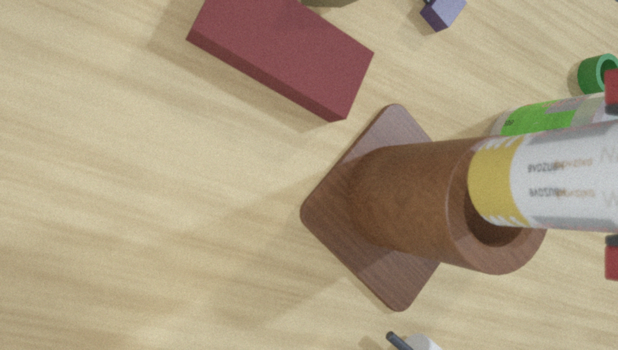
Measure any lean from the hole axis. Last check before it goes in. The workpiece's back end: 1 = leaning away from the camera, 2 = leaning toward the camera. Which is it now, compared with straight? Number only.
2
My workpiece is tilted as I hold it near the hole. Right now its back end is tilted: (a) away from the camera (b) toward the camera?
b
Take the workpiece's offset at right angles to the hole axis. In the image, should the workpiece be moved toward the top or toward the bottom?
Bottom
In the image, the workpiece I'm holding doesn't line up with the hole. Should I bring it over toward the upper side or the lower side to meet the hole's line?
lower
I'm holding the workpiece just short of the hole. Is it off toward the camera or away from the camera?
It's off toward the camera.
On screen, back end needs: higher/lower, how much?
Lower, 3°
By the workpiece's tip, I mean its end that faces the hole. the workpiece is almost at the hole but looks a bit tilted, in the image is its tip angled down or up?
its tip is angled down.
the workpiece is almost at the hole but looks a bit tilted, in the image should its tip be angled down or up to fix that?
its tip should be angled up.
